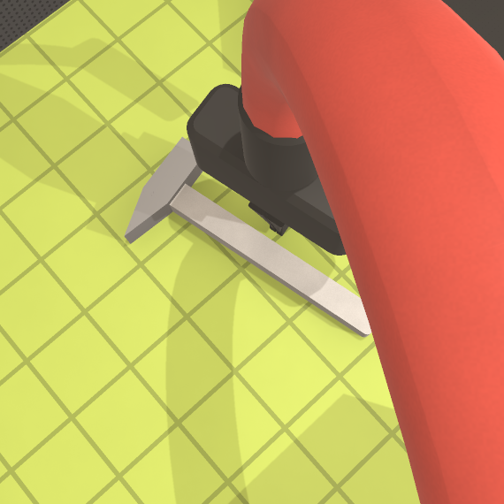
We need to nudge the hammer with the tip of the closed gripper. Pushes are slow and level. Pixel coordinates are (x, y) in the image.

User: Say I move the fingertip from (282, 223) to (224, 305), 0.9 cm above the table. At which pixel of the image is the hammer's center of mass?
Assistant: (181, 194)

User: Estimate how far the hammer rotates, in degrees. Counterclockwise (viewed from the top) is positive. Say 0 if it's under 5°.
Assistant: -40
